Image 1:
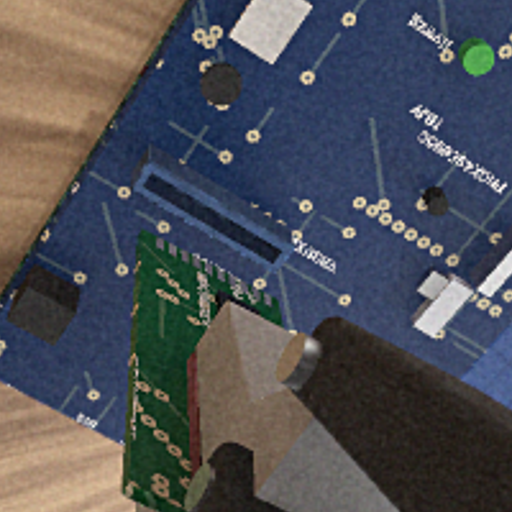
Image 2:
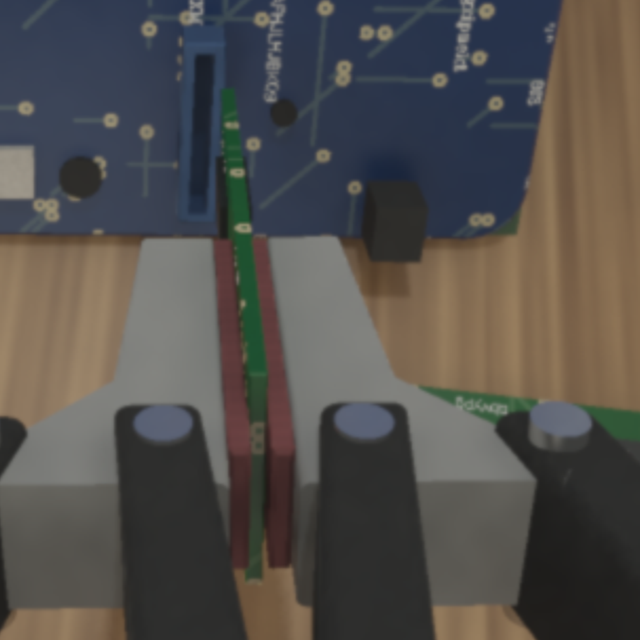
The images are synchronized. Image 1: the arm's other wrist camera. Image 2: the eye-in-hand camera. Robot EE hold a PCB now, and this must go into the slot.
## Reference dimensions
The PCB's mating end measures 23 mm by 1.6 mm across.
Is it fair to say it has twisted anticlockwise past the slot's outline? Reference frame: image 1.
Yes
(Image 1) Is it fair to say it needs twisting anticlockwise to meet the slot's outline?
No
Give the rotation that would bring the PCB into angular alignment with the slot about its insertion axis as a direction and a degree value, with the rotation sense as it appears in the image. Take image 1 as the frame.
clockwise 2.6 deg
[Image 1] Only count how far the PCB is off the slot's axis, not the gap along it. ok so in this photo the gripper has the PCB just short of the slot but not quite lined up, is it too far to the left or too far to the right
too far to the left
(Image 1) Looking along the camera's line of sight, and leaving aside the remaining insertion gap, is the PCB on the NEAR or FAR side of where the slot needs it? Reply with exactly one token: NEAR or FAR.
FAR
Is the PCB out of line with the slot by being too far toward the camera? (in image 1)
No
